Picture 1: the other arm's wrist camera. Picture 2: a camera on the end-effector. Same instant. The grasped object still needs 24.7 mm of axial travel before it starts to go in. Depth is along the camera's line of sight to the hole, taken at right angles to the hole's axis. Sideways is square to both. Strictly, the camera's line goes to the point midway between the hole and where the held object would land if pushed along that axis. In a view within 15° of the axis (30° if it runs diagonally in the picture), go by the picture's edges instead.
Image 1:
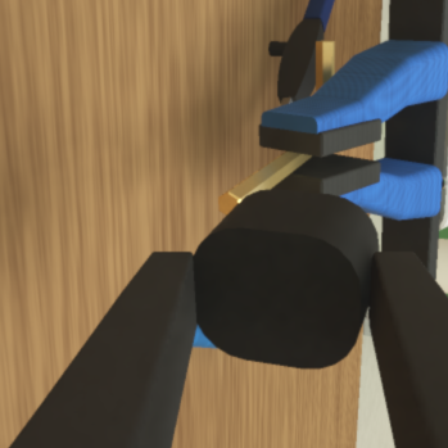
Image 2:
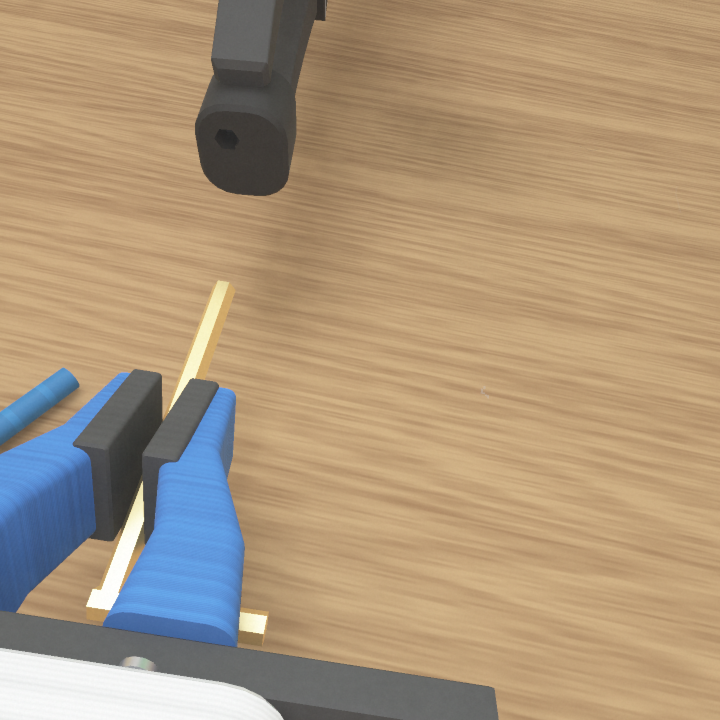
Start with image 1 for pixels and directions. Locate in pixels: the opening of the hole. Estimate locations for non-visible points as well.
(327, 272)
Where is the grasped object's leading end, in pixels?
(228, 205)
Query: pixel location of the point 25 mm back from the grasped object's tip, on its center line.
(267, 177)
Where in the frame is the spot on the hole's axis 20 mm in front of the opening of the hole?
(348, 229)
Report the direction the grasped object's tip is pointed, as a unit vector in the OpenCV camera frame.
[-0.31, 0.35, -0.88]
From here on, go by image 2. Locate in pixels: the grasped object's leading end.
(224, 287)
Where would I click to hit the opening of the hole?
(226, 139)
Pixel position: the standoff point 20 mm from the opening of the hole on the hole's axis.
(211, 191)
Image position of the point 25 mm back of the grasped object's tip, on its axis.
(197, 362)
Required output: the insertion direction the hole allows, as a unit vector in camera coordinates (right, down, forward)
[0.05, -0.81, 0.58]
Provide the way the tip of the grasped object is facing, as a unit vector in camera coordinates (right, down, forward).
[0.12, -0.78, 0.62]
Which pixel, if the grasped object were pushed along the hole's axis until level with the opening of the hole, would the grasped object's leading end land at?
(240, 223)
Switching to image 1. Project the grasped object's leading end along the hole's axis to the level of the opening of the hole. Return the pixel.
(184, 251)
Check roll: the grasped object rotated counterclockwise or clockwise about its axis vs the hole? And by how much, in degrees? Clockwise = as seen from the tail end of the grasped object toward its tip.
2° clockwise
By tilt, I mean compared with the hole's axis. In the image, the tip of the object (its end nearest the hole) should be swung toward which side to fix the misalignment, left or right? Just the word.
right
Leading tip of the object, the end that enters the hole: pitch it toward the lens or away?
Away
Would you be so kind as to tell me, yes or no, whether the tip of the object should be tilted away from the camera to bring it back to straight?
Yes
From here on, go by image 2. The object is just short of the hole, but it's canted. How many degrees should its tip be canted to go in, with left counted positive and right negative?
+5°
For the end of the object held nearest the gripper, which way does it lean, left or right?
left
